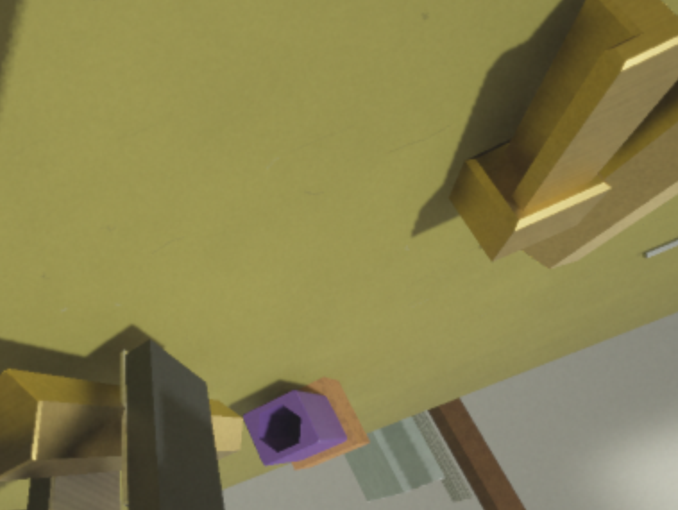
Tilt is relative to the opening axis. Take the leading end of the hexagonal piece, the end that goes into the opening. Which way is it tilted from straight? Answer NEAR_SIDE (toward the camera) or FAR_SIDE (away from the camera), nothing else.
FAR_SIDE

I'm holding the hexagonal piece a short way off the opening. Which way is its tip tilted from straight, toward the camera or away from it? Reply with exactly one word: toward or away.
away

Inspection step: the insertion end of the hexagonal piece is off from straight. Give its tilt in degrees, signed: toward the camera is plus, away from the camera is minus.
-3°
